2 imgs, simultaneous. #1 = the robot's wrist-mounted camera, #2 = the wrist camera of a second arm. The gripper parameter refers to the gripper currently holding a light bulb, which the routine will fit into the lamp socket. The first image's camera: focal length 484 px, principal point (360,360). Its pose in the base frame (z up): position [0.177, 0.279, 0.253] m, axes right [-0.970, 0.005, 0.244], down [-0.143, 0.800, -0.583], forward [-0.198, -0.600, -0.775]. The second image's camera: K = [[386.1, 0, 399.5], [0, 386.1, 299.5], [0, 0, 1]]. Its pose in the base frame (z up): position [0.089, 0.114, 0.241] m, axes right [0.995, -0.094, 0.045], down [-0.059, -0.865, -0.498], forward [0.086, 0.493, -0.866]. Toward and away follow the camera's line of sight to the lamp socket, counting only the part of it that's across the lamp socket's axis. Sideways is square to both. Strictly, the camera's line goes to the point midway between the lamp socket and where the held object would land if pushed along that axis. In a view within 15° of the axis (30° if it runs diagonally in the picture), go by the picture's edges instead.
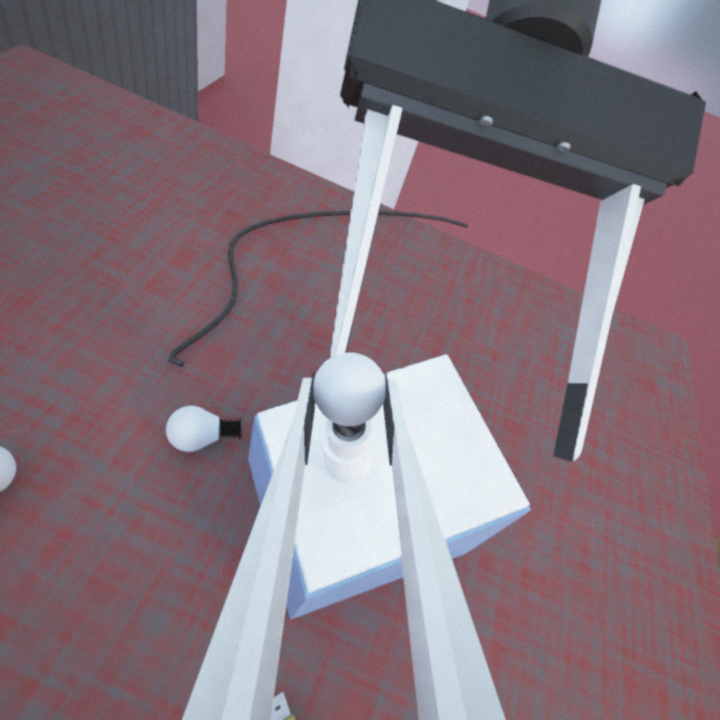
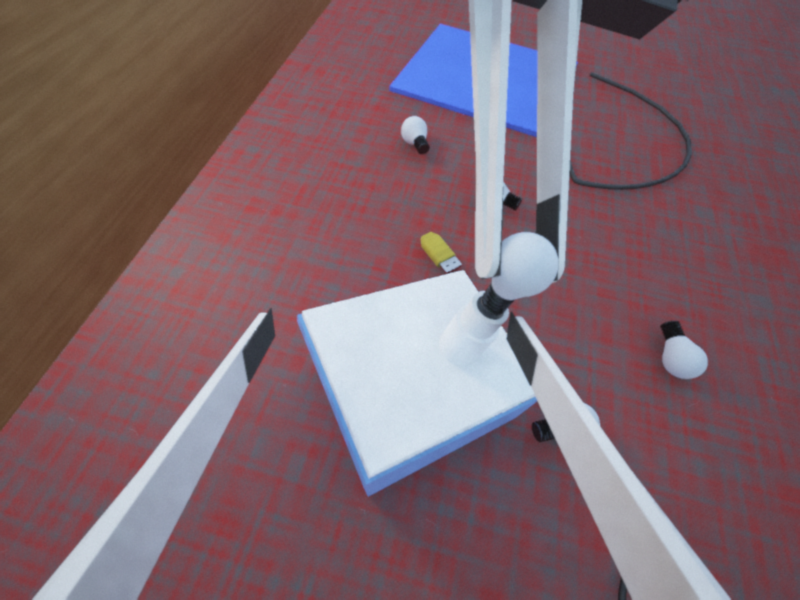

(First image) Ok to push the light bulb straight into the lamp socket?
Yes. It's lined up and straight, so guide it straight in.
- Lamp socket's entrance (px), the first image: (349,425)
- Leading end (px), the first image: (349,423)
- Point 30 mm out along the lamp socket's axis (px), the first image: (349,387)
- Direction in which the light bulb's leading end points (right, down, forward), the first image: [-0.03, 0.53, 0.85]
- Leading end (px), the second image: (492,304)
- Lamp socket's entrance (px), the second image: (490,307)
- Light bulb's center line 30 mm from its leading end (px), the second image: (528,258)
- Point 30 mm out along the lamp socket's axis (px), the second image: (525,262)
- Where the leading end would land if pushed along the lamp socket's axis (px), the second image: (490,307)
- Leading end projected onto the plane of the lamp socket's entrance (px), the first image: (349,425)
